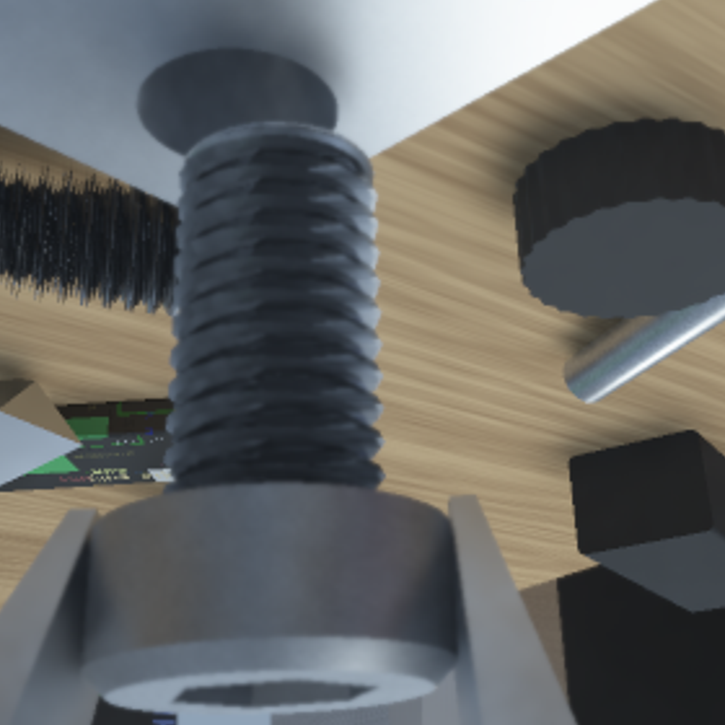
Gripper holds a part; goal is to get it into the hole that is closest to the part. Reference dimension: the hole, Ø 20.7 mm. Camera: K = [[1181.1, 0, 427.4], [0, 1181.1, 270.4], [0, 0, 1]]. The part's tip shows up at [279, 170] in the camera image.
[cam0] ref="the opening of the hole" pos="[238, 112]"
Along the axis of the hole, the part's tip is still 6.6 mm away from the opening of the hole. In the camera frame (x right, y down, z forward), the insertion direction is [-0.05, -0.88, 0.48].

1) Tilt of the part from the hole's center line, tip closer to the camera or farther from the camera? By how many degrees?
closer, 2°
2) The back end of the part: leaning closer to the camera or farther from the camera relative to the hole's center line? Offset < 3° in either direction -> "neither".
neither
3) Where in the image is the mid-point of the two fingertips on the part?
[279, 563]
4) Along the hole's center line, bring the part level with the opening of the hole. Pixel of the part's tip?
[279, 117]
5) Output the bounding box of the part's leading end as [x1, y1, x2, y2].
[188, 121, 367, 213]
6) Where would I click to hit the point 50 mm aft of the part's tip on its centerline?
[273, 686]
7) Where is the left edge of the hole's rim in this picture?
[136, 108]
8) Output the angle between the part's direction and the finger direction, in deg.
42°
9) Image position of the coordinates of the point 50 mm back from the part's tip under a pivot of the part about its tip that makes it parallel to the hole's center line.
[272, 683]
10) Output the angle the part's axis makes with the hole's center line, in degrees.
2°
